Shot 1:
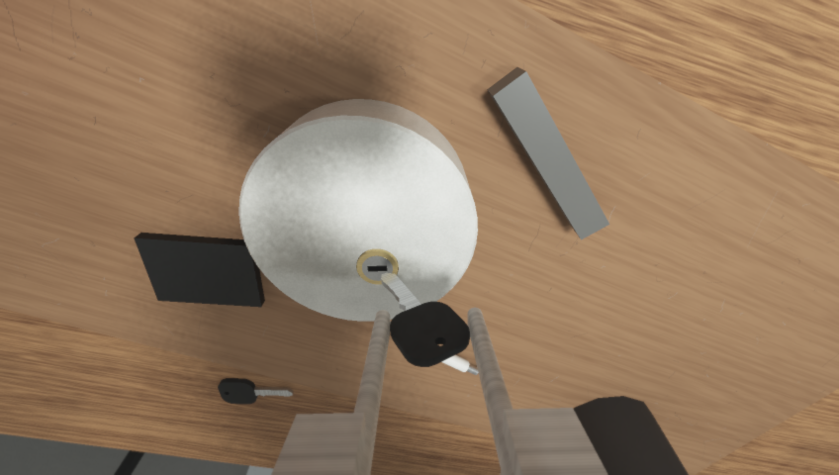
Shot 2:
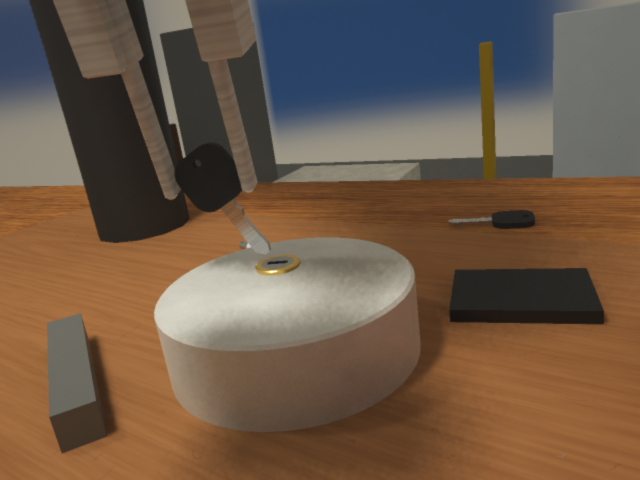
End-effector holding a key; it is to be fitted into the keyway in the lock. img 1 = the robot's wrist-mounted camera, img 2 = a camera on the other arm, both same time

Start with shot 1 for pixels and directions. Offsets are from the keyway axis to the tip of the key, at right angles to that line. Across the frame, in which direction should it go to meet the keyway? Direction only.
left
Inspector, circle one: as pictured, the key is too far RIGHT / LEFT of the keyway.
Right
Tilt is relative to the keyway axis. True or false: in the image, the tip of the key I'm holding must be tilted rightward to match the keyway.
True
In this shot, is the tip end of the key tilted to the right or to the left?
It's tilted to the left.
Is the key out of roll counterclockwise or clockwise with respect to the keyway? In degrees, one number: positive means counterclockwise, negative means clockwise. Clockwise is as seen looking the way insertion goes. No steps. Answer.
-1
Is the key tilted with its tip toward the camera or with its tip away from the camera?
It's tilted 8° with its tip away from the camera.
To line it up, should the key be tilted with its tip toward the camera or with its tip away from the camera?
Tilt it 8° with its tip toward the camera.
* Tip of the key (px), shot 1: (384, 276)
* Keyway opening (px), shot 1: (377, 268)
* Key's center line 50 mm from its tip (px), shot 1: (441, 346)
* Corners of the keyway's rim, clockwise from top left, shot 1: (367, 266), (386, 265), (387, 270), (368, 271)
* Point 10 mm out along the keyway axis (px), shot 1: (375, 281)
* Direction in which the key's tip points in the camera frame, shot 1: [-0.49, -0.43, 0.76]
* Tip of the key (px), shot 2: (268, 251)
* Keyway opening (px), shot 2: (277, 262)
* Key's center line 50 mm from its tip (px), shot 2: (196, 161)
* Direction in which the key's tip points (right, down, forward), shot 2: [0.59, 0.78, 0.21]
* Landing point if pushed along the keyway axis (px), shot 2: (270, 262)
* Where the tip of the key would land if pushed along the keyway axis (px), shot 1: (385, 269)
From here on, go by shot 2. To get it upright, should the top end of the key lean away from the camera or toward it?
toward
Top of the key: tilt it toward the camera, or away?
Toward
